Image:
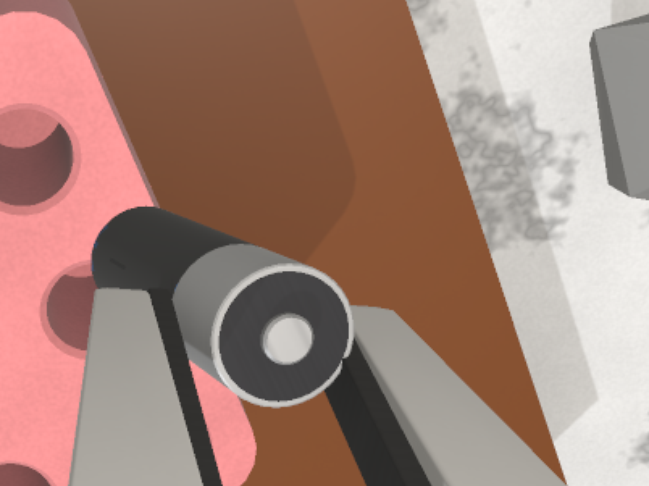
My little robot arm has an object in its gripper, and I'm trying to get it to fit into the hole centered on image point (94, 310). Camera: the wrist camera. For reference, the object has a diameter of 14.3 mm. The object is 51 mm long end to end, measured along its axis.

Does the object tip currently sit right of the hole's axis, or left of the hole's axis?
right
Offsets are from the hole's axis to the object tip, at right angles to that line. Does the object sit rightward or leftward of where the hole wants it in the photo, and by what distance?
Rightward, 8 mm
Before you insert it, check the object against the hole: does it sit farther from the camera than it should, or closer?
Closer
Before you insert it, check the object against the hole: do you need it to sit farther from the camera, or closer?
Farther
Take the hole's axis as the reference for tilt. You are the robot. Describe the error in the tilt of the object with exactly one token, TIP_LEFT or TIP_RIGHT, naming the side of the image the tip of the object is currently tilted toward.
TIP_LEFT
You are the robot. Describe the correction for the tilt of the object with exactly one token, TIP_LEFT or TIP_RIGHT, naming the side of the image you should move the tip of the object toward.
TIP_RIGHT
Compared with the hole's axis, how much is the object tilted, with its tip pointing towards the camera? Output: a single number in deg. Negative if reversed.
-9
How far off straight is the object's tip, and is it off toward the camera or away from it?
9°, away from the camera
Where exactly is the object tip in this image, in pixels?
(142,259)
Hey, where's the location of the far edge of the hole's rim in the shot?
(104,352)
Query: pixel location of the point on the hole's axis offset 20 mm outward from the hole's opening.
(104,364)
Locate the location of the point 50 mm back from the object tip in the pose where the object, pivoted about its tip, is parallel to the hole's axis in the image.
(194,435)
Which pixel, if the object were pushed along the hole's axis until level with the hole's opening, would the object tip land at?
(125,202)
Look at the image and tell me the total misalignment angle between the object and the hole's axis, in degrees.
15°
